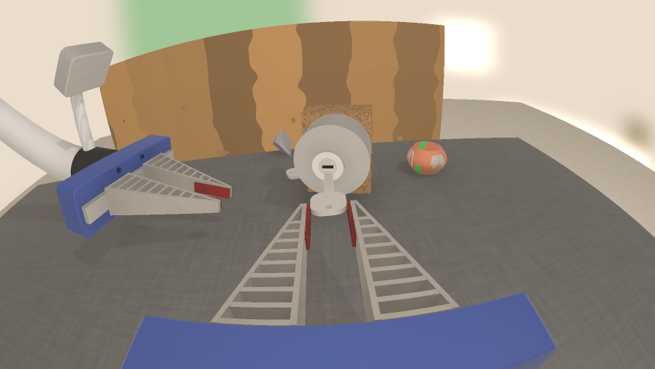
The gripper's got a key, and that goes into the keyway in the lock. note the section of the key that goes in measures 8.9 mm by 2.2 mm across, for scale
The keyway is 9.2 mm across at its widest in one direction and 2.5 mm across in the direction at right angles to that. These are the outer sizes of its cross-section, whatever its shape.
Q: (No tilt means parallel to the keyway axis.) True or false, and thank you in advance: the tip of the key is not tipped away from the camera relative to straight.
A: False
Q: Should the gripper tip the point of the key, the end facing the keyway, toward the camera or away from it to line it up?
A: Toward the camera
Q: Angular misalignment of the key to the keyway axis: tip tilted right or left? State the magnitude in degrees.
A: left, 11°
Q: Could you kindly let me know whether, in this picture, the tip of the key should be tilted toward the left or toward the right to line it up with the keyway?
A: The tip should be tilted toward the right.
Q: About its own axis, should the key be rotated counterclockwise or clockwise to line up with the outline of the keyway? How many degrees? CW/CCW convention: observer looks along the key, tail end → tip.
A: clockwise, 3°
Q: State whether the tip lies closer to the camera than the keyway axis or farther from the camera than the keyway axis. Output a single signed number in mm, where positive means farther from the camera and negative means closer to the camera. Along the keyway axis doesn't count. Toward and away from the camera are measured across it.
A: 1
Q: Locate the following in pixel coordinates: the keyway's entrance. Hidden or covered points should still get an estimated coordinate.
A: (327, 166)
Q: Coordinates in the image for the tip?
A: (326, 174)
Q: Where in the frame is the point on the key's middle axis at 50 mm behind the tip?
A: (328, 210)
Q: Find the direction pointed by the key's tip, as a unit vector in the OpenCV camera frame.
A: [-0.02, -0.48, 0.88]
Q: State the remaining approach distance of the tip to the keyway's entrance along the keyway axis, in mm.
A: 10 mm
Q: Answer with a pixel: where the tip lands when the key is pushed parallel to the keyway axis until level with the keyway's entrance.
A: (328, 168)
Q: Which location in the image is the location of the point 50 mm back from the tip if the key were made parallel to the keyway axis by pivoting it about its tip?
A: (312, 210)
